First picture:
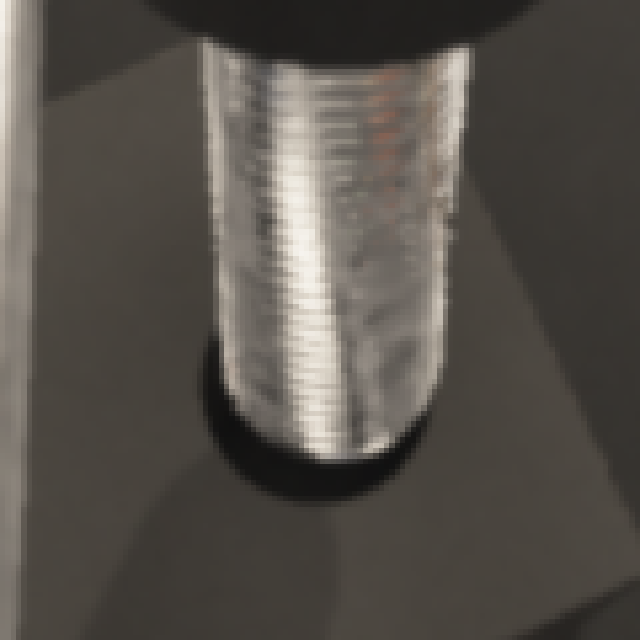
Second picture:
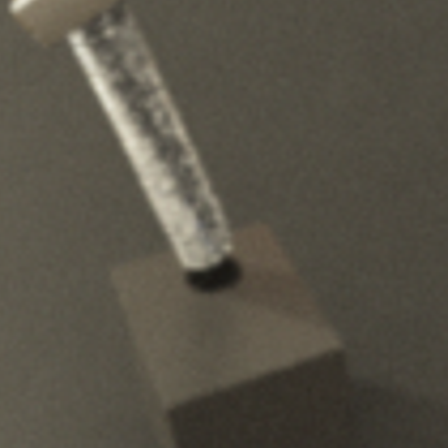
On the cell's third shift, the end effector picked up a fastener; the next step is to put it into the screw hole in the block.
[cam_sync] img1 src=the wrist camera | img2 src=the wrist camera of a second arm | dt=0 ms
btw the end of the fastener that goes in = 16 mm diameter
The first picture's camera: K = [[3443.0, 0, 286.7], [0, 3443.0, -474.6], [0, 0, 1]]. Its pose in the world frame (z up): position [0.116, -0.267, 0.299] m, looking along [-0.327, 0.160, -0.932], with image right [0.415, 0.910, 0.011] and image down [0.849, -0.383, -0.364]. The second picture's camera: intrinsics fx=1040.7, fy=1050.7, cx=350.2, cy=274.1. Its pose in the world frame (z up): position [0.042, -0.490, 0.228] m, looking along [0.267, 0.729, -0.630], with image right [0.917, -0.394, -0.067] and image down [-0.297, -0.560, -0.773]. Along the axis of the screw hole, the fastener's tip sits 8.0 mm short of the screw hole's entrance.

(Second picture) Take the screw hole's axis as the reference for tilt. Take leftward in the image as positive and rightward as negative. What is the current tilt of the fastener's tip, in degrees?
-12.2°
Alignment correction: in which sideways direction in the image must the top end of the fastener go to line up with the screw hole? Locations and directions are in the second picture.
Right
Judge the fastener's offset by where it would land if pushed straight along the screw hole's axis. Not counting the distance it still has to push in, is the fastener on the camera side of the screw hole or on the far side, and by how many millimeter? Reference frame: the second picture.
On the far side, 1 mm.
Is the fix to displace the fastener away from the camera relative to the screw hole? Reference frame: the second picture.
No
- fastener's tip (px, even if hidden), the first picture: [331, 358]
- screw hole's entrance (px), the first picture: [316, 384]
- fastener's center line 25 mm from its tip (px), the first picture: [333, 226]
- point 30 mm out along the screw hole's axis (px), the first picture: [325, 325]
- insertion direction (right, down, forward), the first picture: [-0.01, 0.36, 0.93]
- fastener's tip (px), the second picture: [207, 250]
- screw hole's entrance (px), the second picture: [214, 273]
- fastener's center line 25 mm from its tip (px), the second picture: [175, 182]
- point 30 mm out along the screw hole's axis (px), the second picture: [198, 189]
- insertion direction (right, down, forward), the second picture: [0.07, 0.77, 0.63]
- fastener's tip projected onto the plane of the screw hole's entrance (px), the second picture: [211, 271]
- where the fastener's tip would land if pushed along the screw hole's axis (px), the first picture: [328, 373]
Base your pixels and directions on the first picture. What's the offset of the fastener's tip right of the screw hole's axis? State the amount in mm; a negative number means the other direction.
1
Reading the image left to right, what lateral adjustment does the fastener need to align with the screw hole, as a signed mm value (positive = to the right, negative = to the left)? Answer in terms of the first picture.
-1 mm
